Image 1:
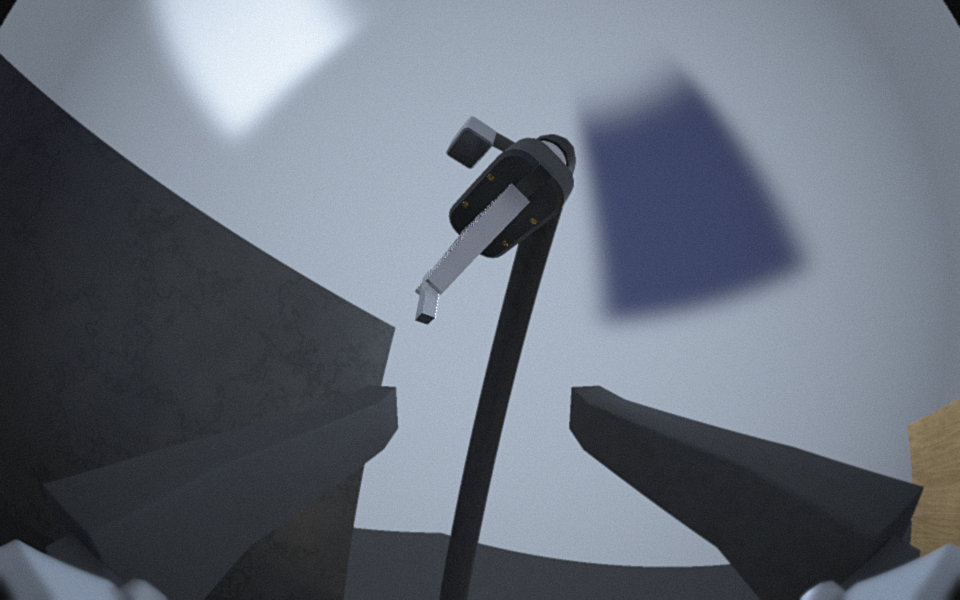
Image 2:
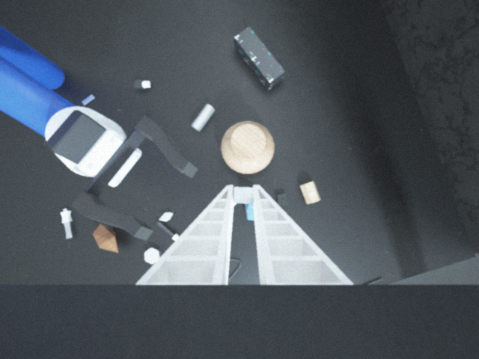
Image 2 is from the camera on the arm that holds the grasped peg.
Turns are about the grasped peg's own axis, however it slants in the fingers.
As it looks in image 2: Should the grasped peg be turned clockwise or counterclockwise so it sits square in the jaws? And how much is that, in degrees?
counterclockwise, 2°
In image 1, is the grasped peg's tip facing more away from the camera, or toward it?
toward
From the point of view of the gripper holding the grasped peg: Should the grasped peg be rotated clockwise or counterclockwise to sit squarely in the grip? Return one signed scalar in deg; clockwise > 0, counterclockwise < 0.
-2
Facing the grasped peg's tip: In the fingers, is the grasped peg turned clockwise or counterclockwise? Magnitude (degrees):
counterclockwise, 2°
